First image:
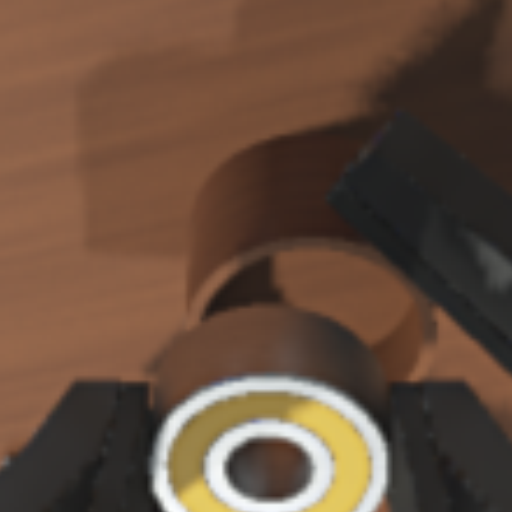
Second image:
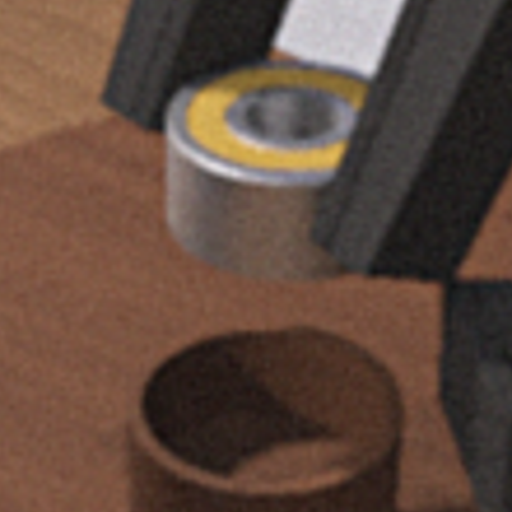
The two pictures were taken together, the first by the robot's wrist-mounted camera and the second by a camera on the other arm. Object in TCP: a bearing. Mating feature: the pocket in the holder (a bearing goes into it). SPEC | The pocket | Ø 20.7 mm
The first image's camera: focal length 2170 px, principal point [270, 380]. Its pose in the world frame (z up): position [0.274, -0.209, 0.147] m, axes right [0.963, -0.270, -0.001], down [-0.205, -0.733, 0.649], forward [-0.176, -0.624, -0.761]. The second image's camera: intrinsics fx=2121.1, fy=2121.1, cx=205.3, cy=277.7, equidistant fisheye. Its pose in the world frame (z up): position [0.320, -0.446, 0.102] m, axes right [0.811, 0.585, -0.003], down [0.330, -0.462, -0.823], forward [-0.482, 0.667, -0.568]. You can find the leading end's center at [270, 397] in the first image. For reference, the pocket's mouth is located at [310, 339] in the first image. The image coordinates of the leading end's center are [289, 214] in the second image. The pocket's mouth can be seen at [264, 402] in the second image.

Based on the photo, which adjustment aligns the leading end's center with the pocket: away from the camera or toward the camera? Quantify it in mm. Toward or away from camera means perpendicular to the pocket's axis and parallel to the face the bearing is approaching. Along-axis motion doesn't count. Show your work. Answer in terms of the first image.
The first image: leading end at [270, 397], pocket at [310, 339]
The second image: leading end at [289, 214], pocket at [264, 402]
Let g be the gap along the axis, d the offset away from the first image's camera, and s the offset to the right in the first image
s ≈ -3.6 mm
In the first image it looks 4.9 mm out along the axis: 0.63 g + 0.77 d + 0.01 s = 4.9
In the second image it looks 15.3 mm out along the axis: 0.79 g - 0.41 d - 0.46 s = 15.3
Solving: g = 14.5 mm, d = -5.4 mm
=> Away, 5.4 mm
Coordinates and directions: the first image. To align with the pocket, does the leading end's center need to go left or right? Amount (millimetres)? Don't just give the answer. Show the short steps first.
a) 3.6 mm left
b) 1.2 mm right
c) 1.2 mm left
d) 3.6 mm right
Leading end at [270, 397], pocket at [310, 339]
Gap along the axis ≈ 14.5 mm
Pushed straight in, it lands at [270, 292]
Its miss has a component of 39.3 px left
Scale that way ≈ 11.02 px/mm
Offset = 39.3 / 11.02 = 3.6 mm
=> d
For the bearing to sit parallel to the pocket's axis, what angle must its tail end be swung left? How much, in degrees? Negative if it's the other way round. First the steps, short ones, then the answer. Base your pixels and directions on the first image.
Leading end at [270, 397]
10 mm back along its center line: [269, 476]
If it were straight, that would be at [270, 478]
The difference has a component of 1.4 px left
At about 12.29 px/mm, that's 1.4 / 12.29 = 0.1 mm
Its tail end leans asin(0.1 / 10) = 1° that way, so its leading end points right
=> -1
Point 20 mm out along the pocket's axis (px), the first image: [313, 489]
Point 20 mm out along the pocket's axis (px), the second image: [268, 198]
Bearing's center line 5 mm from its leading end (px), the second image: [291, 161]
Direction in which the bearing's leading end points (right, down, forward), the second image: [0.00, 0.83, 0.55]
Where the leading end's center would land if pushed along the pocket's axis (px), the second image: [286, 357]
